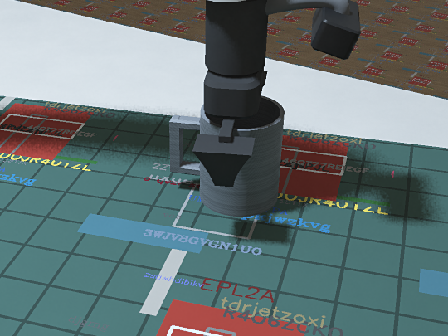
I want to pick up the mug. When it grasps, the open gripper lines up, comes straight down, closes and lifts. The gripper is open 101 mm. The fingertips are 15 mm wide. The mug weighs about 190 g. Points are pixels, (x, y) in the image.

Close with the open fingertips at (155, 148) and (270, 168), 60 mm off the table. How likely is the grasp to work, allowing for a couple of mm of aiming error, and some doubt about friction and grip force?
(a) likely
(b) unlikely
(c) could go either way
b
